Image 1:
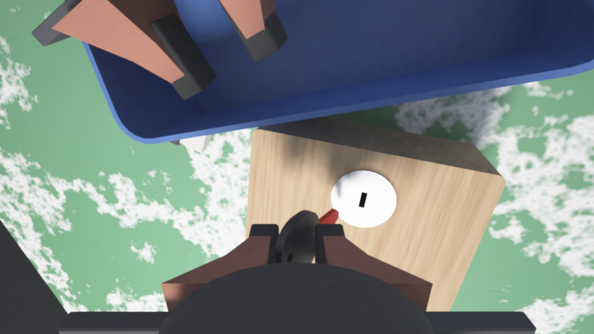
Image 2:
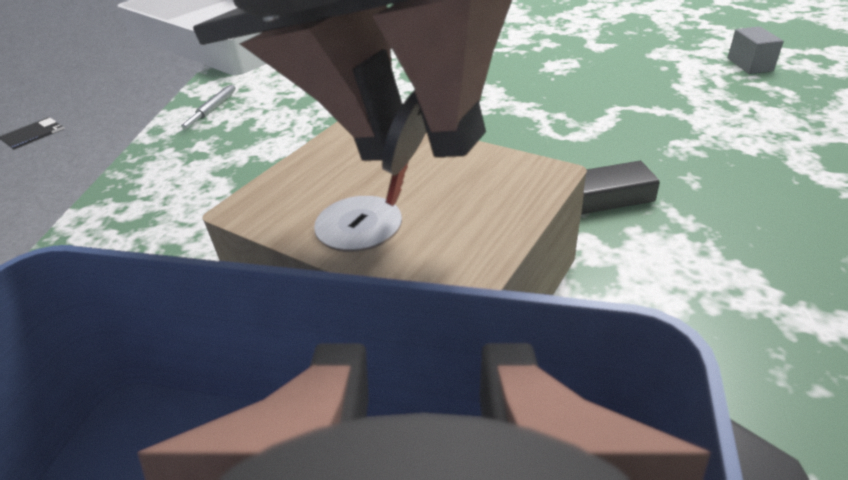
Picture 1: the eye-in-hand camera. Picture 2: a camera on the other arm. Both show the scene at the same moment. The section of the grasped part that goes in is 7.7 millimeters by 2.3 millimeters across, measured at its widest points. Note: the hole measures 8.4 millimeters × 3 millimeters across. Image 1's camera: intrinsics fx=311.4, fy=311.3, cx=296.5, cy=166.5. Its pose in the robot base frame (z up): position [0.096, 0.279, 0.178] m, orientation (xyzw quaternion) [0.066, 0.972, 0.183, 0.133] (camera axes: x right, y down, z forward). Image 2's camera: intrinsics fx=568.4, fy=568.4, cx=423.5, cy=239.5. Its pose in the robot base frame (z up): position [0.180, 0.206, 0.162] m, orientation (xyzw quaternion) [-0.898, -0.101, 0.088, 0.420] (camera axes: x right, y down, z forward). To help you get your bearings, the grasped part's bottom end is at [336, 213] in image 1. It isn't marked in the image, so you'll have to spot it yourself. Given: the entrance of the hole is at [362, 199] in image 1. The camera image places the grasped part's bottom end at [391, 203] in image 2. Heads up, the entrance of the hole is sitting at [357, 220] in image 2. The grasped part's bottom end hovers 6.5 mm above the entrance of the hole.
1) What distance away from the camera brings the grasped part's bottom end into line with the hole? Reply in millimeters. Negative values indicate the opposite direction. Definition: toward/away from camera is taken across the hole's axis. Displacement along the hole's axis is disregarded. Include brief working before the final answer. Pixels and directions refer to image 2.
Image 2: tip at [391, 203], hole at [357, 220]
Image 1: tip at [336, 213], hole at [362, 199]
Let g be the gap along the axis, d the offset away from image 2's camera, and s the offset to the right in image 2
s ≈ 12.3 mm
In image 2 it looks 3.8 mm out along the axis: 0.8 g + 0.59 d - 0.02 s = 3.8
In image 1 it looks -11.2 mm across the axis (right is positive): 0.57 d - 0.82 s = -11.2
Solving: g = 6.5 mm, d = -2.0 mm
Final answer: 2.0

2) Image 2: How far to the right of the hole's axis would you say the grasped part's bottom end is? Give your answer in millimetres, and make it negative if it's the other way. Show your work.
Tip at [391, 203], hole at [357, 220]
Gap along the axis ≈ 6.5 mm
Pushed straight in, it lands at [393, 218]
Its miss has a component of 35.7 px to the right
Scale that way ≈ 2.91 px/mm
Offset = 35.7 / 2.91 = 12.3 mm
Final answer: 12.3

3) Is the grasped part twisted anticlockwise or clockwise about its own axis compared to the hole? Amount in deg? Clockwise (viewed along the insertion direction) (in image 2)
Anticlockwise, 7°

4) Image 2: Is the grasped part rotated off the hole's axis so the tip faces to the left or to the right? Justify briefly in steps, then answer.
Tip at [391, 203]
30 mm back along its center line: [408, 136]
If it were straight, that would be at [381, 122]
The difference has a component of 24.2 px to the right
At about 3.33 px/mm, that's 24.2 / 3.33 = 7.3 mm
Its rear end leans asin(7.3 / 30) = 14° that way, so its tip points to the left
Final answer: Left

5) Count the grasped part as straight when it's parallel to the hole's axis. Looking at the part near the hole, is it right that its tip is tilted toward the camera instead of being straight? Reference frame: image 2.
No

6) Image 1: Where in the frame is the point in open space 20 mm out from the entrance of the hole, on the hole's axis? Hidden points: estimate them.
[360, 222]

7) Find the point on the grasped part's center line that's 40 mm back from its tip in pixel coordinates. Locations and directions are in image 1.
[287, 255]

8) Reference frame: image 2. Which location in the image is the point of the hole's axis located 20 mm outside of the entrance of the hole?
[348, 171]

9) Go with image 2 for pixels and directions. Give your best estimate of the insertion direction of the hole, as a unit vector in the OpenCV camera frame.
[0.07, 0.77, 0.63]

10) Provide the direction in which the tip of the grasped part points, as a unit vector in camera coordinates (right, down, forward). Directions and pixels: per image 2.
[-0.21, 0.61, 0.76]

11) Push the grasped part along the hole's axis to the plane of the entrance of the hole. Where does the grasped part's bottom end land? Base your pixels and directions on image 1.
[338, 206]
